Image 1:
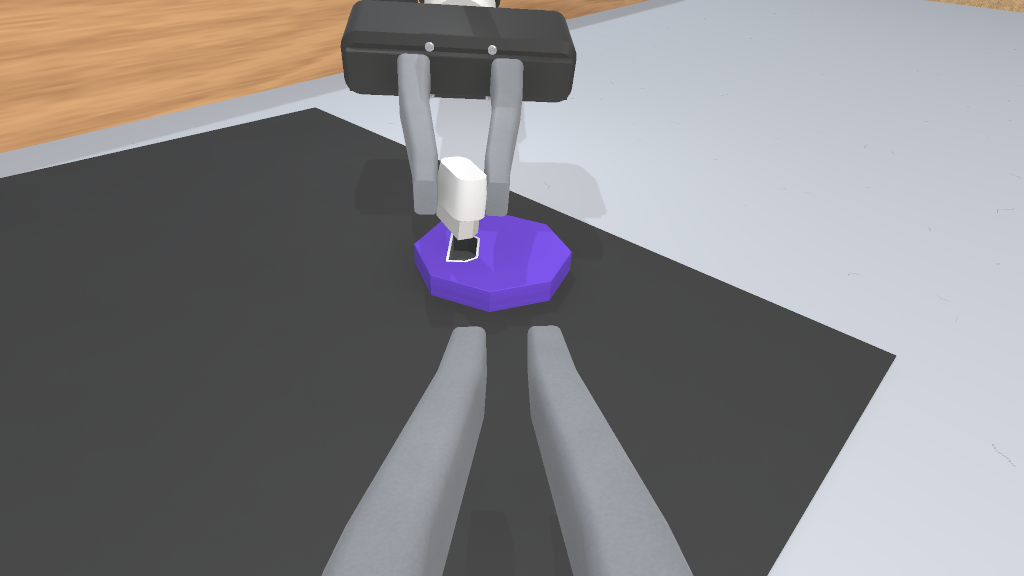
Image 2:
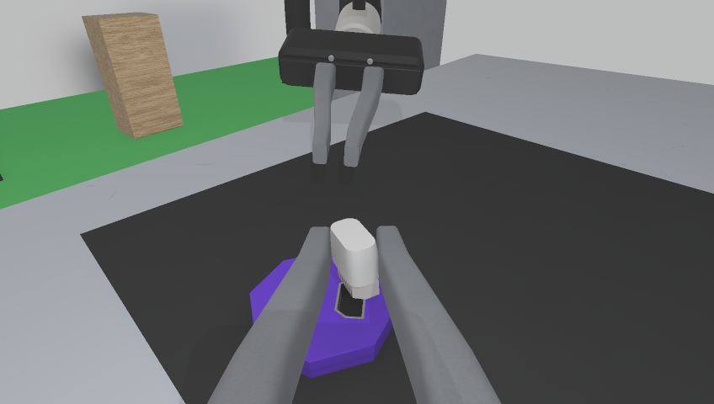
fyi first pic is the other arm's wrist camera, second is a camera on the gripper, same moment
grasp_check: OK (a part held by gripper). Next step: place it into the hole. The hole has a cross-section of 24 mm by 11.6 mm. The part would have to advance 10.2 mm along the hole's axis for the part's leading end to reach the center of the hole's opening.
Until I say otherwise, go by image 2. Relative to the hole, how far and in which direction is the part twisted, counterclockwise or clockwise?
It's twisted 30° counterclockwise.

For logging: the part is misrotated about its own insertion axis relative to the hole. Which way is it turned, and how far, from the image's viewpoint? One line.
counterclockwise 30 degrees

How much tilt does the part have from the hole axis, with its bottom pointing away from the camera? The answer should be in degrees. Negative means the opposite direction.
-1

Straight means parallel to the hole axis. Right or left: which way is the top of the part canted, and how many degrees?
Left, 4 degrees

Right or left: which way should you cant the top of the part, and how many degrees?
Right, 4 degrees

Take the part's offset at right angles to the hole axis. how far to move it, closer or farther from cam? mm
farther, 1 mm

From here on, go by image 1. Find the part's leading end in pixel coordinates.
(458,226)

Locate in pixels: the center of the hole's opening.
(463,247)

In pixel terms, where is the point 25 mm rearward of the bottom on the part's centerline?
(462,174)

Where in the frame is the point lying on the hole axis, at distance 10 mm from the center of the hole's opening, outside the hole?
(464,227)

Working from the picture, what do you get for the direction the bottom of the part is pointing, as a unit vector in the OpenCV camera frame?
[-0.12, 0.82, 0.55]

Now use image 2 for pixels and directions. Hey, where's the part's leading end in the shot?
(356,282)

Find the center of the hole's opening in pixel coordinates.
(351,297)

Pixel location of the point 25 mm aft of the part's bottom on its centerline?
(352,238)

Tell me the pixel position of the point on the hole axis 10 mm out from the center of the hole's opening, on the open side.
(351,281)

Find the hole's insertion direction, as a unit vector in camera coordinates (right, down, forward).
[0.00, 0.86, 0.51]

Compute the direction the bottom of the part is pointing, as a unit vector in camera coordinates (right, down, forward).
[0.07, 0.86, 0.50]

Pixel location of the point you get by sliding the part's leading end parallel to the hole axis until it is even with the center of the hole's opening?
(356,298)

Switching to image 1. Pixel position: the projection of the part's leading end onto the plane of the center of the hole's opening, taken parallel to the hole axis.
(458,245)
